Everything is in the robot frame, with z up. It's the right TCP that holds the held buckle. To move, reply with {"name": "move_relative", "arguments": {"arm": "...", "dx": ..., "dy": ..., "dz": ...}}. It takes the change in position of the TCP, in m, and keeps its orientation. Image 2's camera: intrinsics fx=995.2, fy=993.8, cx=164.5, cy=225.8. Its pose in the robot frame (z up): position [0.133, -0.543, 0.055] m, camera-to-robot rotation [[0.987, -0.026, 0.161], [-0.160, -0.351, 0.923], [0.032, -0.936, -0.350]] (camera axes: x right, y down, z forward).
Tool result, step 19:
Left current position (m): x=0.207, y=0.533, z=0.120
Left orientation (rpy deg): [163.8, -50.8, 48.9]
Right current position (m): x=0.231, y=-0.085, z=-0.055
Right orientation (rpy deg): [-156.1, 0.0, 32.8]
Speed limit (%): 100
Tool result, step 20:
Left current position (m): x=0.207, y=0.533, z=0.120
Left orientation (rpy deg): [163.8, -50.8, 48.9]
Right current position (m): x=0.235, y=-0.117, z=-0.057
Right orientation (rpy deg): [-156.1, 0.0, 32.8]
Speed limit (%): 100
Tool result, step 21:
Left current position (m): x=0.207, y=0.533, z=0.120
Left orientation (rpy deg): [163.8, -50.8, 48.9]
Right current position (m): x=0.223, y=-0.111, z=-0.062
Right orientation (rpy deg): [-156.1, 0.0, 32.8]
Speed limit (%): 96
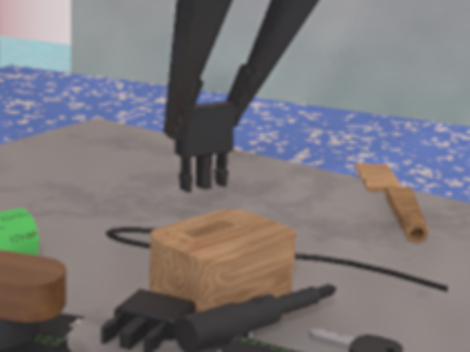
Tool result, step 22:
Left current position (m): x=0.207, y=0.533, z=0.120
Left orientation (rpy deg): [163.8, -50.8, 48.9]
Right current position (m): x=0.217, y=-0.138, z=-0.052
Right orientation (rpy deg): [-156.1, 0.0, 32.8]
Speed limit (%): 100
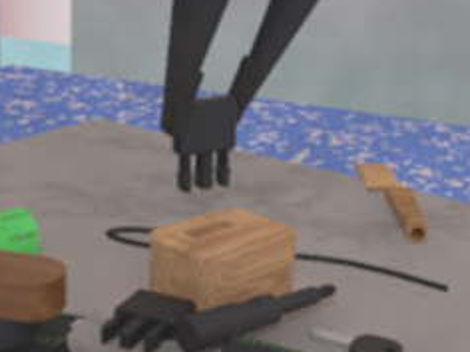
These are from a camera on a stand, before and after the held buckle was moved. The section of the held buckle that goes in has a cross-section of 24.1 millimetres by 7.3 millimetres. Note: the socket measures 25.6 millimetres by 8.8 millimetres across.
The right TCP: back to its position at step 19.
{"name": "move_relative", "arguments": {"arm": "right", "dx": 0.014, "dy": 0.053, "dz": -0.003}}
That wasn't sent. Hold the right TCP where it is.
{"name": "move_relative", "arguments": {"arm": "right", "dx": 0.000, "dy": 0.000, "dz": 0.000}}
